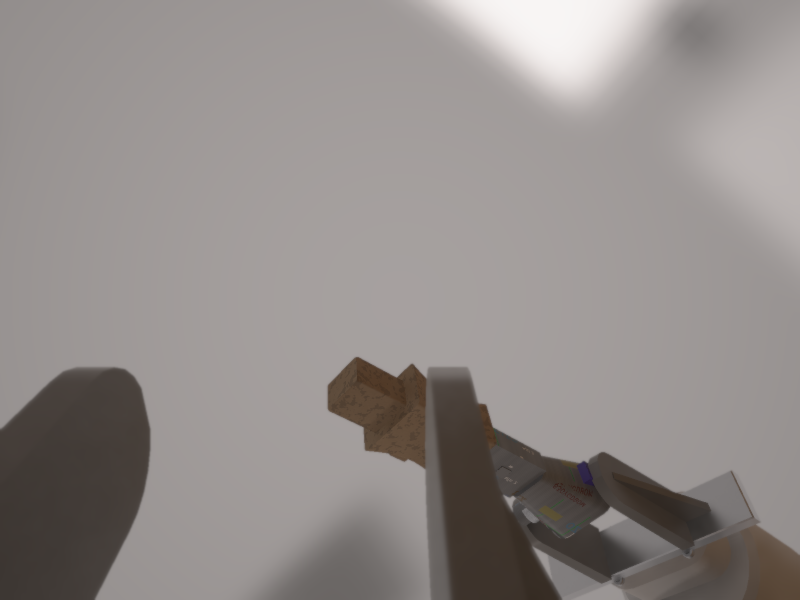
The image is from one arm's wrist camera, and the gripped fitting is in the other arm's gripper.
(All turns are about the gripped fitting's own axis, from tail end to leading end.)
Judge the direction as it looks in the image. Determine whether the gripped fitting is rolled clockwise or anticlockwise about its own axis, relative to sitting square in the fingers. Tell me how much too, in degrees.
anticlockwise, 6.8°
